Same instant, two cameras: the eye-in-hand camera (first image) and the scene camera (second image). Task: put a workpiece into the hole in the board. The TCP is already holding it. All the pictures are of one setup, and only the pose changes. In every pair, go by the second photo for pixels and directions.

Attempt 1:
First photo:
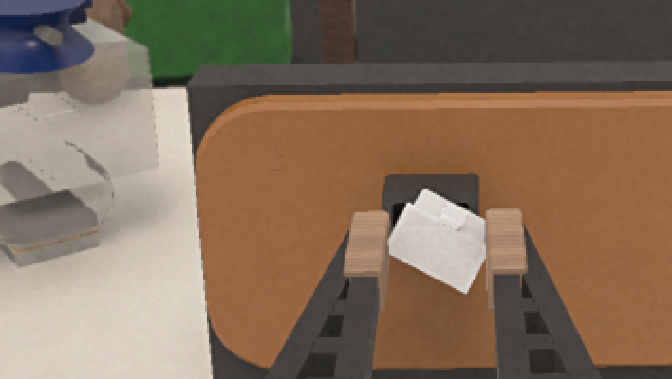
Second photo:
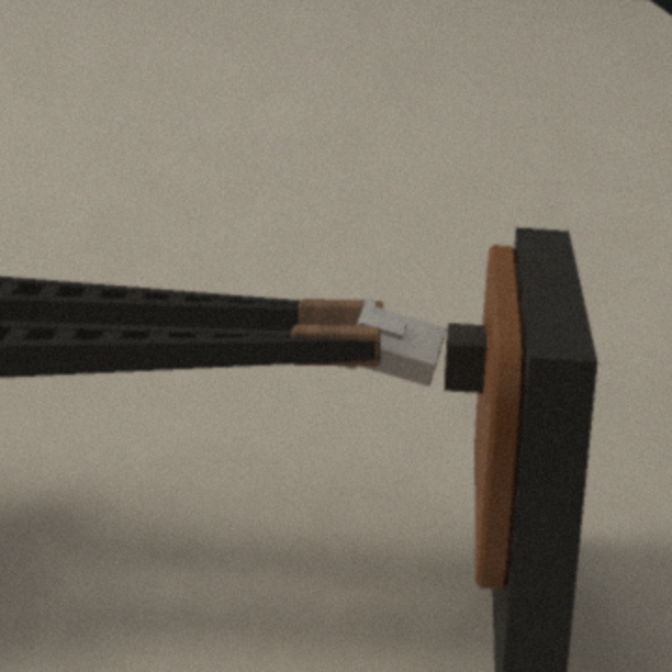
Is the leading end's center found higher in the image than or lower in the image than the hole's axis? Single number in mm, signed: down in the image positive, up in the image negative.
+0.3
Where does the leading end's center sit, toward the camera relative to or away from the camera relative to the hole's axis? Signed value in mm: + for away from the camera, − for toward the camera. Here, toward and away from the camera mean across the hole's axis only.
-2.6
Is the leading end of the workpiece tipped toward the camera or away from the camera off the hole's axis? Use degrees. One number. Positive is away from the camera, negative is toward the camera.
0
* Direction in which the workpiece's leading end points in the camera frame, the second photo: [0.96, 0.28, 0.05]

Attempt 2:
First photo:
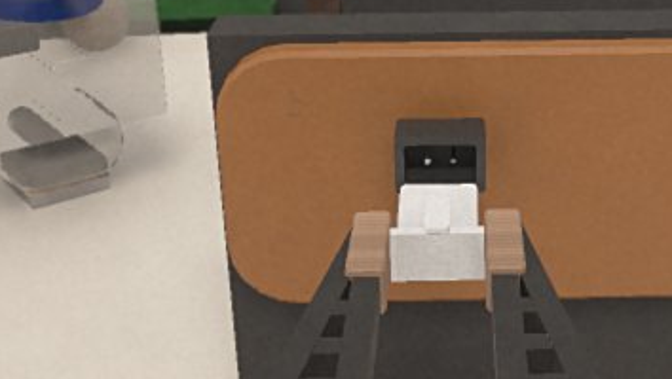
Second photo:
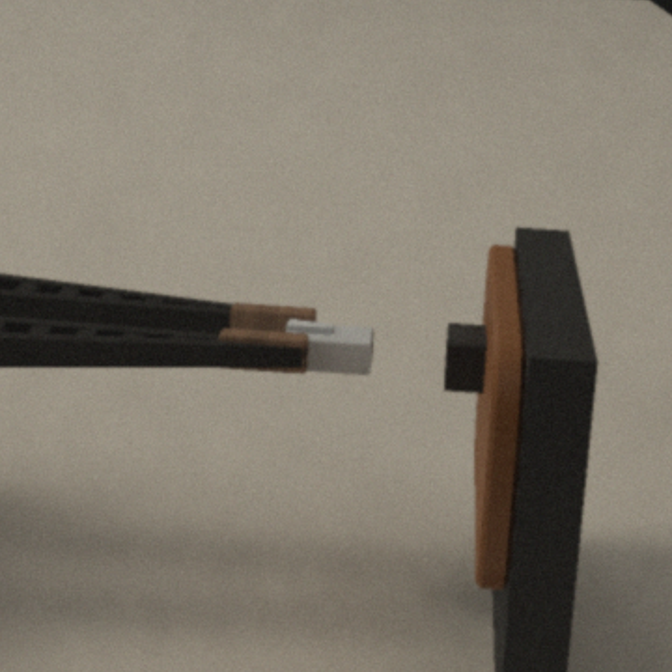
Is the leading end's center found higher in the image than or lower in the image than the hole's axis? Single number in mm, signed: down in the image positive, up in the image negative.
0.0
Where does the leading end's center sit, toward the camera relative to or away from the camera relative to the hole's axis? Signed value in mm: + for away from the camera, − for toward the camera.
0.0
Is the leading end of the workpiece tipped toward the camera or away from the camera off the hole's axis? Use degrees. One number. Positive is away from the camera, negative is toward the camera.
0
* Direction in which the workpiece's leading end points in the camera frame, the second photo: [1.00, 0.06, 0.03]

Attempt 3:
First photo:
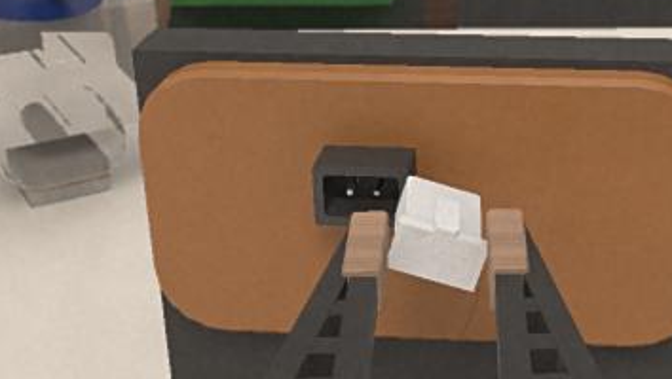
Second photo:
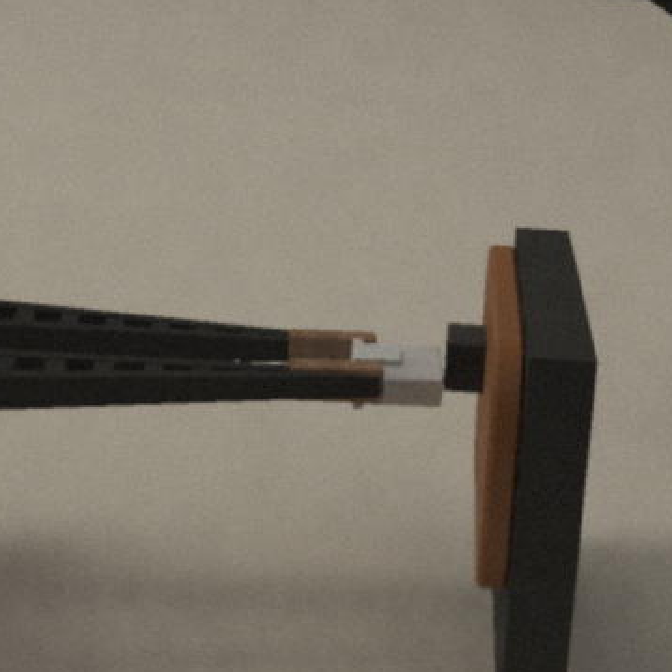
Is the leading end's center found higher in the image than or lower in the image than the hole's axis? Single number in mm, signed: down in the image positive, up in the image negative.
+4.0
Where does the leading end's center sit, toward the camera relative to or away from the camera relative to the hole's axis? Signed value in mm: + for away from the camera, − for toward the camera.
-11.2
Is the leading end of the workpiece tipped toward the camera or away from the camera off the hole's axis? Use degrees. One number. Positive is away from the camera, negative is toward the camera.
+6
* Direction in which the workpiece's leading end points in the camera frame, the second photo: [0.99, 0.03, 0.14]
